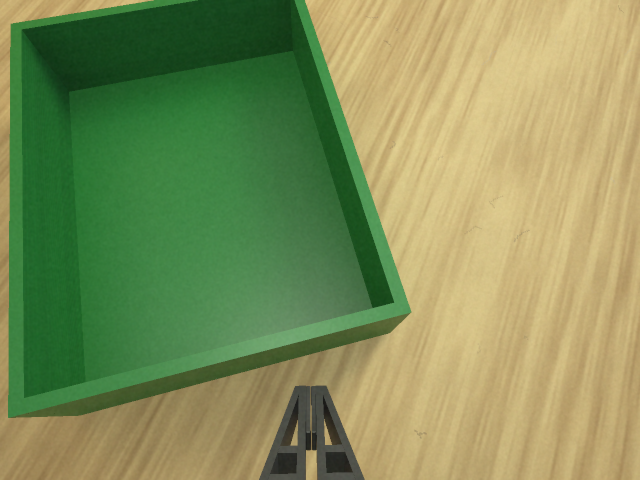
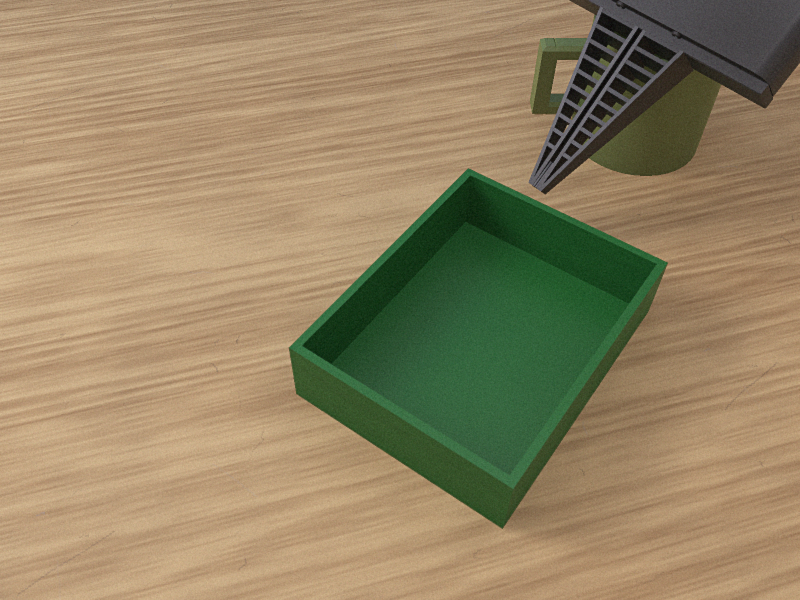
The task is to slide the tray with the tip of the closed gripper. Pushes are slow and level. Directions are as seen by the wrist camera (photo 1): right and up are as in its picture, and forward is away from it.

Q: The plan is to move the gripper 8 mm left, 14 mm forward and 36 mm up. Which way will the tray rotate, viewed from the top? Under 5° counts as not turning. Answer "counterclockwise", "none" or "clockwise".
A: counterclockwise
